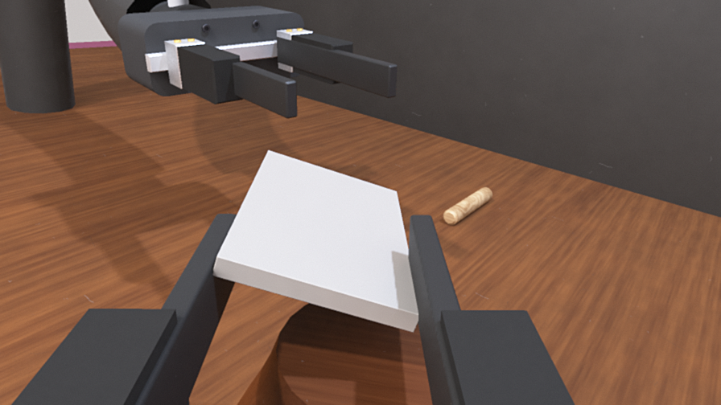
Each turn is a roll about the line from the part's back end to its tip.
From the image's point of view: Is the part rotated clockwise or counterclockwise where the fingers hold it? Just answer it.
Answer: Clockwise
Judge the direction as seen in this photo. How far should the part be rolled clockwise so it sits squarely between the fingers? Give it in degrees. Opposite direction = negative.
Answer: -19
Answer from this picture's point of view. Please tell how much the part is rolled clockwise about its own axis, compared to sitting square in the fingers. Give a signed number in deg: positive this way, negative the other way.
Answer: 19
